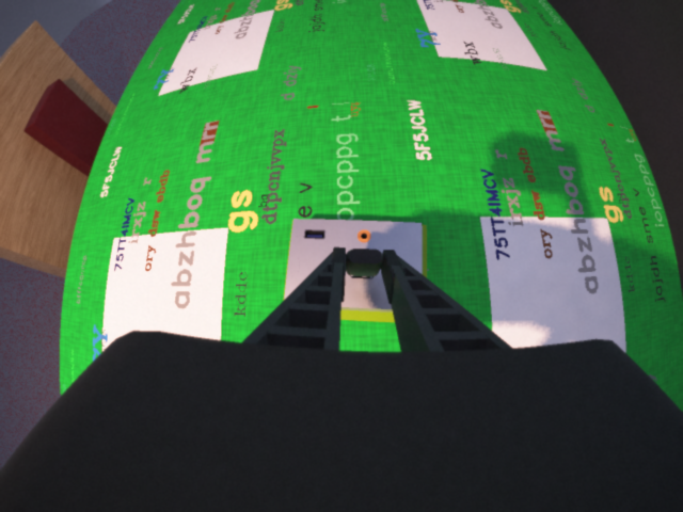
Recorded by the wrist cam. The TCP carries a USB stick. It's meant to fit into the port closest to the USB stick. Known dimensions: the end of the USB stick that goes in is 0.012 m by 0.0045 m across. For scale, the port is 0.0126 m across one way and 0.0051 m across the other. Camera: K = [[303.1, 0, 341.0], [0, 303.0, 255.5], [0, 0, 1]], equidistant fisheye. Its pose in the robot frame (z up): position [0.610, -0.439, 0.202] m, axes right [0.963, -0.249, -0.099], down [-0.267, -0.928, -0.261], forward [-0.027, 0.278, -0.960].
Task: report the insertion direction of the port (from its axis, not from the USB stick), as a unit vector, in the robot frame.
[0.00, 0.00, -1.00]

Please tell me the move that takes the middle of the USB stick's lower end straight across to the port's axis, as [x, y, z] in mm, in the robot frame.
[0.4, 1.1, 0.0]

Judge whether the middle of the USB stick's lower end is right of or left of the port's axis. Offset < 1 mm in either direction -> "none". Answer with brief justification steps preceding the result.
Leading end at (361, 272), port at (362, 273)
Gap along the axis ≈ 7.7 mm
Pushed straight in, it lands at (362, 275)
Its miss has a component of 0.2 px left
Scale that way ≈ 1.67 px/mm
Offset = 0.2 / 1.67 = 0.1 mm
=> none

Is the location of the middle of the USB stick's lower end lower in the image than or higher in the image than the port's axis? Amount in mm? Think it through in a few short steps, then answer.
Leading end at (361, 272), port at (362, 273)
Gap along the axis ≈ 7.7 mm
Pushed straight in, it lands at (362, 275)
Its miss has a component of 1.9 px down in the image
Scale that way ≈ 1.63 px/mm
Offset = 1.9 / 1.63 = 1.2 mm
=> lower, 1.2 mm

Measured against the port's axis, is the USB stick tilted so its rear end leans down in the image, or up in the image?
down

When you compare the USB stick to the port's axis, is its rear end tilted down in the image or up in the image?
down

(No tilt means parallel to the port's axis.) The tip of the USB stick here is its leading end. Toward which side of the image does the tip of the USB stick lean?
Left

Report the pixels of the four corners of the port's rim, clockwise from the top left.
(351, 268), (372, 269), (372, 278), (351, 277)

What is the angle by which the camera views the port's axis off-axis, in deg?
12 degrees

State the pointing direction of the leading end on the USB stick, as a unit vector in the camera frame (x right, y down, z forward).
[0.02, 0.23, 0.97]
